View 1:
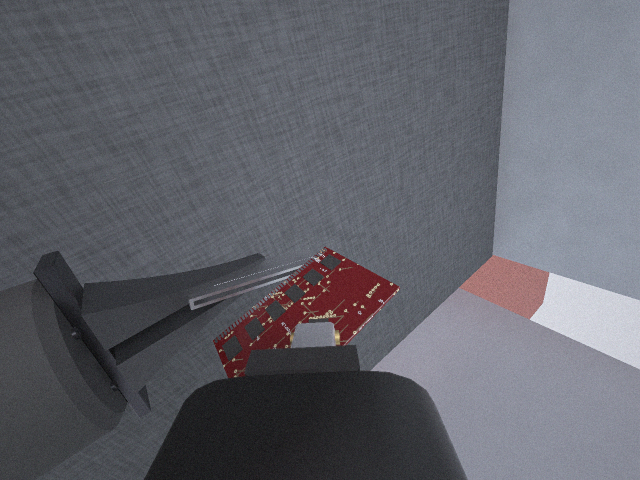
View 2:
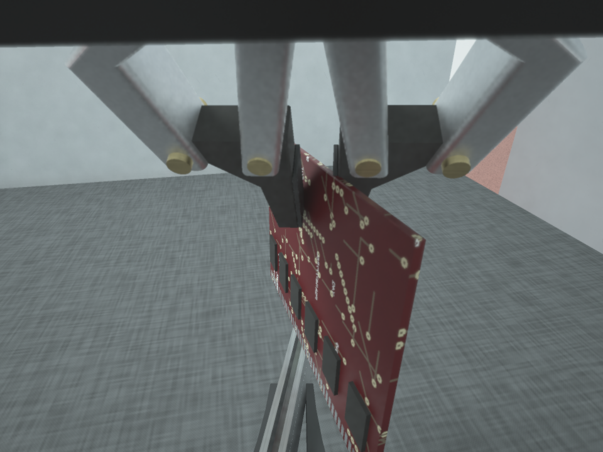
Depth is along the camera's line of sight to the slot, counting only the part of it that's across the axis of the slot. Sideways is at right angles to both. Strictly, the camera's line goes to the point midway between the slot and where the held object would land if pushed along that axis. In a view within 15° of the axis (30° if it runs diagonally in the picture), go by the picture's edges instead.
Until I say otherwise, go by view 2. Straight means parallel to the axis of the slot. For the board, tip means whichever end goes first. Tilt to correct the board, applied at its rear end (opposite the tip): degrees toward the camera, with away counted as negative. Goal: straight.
-2°

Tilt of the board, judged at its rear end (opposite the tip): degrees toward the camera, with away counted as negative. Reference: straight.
2°

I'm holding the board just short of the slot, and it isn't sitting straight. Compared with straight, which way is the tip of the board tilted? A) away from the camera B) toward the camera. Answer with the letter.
A

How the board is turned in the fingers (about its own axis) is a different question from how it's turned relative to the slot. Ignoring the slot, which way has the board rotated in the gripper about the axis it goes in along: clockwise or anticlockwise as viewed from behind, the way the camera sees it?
anticlockwise

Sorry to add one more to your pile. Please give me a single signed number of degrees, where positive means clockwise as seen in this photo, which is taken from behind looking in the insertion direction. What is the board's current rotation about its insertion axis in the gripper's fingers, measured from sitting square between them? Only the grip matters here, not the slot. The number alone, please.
-23

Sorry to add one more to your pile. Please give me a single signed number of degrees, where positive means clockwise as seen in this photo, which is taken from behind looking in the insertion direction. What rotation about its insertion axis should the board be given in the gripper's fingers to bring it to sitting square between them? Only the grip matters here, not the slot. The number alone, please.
23

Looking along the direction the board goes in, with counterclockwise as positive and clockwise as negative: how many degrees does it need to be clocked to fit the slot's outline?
-27°

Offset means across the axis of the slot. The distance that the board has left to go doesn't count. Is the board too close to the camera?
Yes.

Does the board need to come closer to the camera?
No.

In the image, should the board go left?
Yes

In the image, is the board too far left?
No

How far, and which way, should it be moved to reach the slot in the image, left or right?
4 mm left
